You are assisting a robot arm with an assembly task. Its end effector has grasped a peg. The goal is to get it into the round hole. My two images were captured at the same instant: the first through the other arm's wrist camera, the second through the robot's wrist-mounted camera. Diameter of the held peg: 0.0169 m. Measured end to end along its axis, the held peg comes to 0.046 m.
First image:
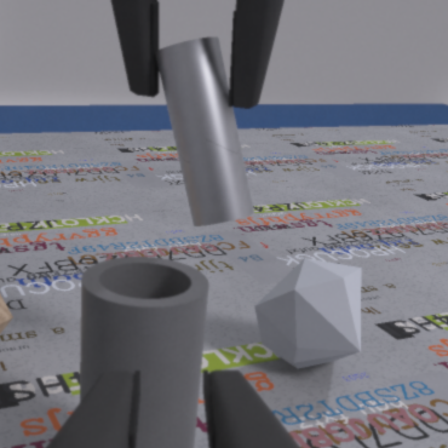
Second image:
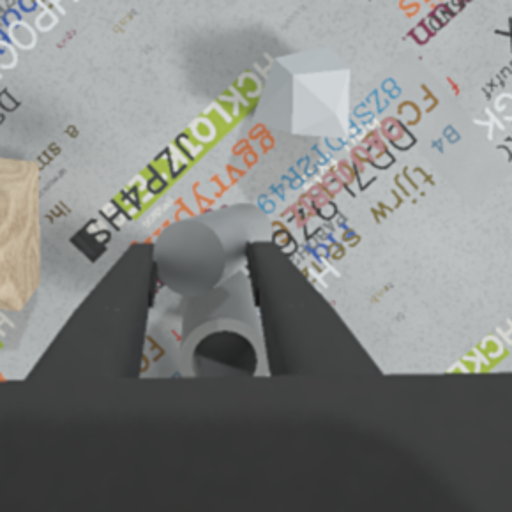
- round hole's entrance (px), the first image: (145, 279)
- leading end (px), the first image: (223, 218)
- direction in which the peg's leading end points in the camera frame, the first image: [0.22, 0.96, 0.19]
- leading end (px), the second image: (244, 231)
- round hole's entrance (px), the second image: (224, 361)
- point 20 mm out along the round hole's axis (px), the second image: (227, 396)
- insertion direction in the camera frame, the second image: [-0.02, -0.15, 0.99]
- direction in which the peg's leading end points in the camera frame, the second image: [0.32, -0.03, 0.95]
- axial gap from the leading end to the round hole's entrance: 3 mm
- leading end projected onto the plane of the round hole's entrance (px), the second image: (243, 228)
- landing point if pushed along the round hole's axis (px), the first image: (222, 229)
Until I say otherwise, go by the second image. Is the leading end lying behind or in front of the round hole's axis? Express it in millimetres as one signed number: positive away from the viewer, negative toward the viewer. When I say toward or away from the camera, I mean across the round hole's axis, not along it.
-42
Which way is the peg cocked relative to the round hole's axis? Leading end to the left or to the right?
right
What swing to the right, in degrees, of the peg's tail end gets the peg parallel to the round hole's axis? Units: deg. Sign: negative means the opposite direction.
18
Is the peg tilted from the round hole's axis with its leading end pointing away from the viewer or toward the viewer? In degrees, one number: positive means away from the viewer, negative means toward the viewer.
10
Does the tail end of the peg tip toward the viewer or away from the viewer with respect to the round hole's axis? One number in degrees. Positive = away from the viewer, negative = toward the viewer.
-10
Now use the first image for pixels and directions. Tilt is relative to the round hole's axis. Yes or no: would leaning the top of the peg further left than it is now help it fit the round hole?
no
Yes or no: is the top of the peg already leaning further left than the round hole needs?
yes
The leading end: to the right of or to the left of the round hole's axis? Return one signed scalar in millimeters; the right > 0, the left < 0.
18
